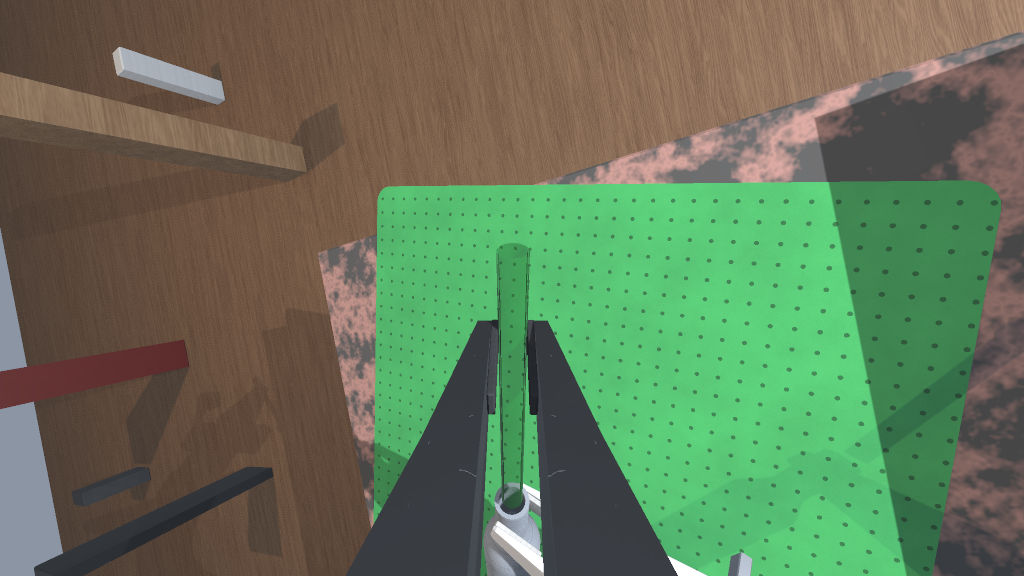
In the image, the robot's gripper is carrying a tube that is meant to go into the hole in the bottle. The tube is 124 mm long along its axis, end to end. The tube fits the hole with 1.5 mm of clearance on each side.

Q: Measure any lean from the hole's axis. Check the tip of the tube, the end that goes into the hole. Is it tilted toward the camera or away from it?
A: Toward the camera

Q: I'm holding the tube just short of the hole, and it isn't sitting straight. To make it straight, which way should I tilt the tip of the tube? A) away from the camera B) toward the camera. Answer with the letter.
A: A

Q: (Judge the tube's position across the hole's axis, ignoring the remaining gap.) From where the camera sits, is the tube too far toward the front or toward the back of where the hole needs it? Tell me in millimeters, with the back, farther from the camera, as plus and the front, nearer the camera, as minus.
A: -1.3 mm
